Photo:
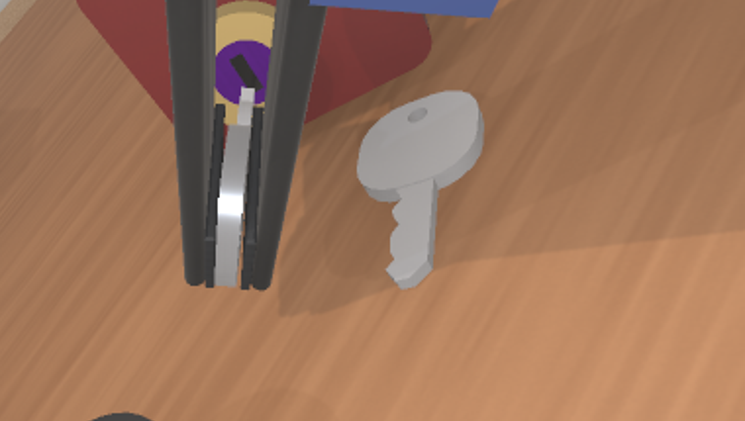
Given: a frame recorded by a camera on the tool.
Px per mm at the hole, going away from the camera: 4.6
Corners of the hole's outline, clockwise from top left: (228, 60), (241, 52), (263, 87), (251, 94)

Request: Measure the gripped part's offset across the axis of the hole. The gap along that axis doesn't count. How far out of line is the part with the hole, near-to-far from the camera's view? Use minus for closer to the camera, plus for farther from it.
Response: +0.7 mm

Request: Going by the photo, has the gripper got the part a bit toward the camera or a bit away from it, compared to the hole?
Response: A bit away from the camera, 0.7 mm.

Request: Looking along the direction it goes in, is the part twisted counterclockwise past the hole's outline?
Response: No.

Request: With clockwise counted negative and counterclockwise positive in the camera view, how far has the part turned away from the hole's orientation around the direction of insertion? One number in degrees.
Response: -36°

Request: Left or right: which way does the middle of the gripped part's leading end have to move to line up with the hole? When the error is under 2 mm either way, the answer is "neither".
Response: neither
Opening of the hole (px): (246, 74)
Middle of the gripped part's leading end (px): (247, 95)
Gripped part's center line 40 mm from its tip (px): (229, 231)
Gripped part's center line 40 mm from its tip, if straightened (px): (240, 237)

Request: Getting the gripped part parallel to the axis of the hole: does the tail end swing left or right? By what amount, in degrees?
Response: Right, 2 deg

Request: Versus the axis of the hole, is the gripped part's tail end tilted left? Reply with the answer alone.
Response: Yes

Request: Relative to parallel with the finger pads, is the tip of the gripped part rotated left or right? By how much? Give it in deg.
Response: Right, 2 deg

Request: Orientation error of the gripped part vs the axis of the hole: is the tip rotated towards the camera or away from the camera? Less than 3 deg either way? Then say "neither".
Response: neither

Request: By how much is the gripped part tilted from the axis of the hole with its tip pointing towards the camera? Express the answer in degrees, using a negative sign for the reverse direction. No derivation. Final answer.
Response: -2
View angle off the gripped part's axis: 31 deg
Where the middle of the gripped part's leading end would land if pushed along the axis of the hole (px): (248, 77)
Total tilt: 3 deg
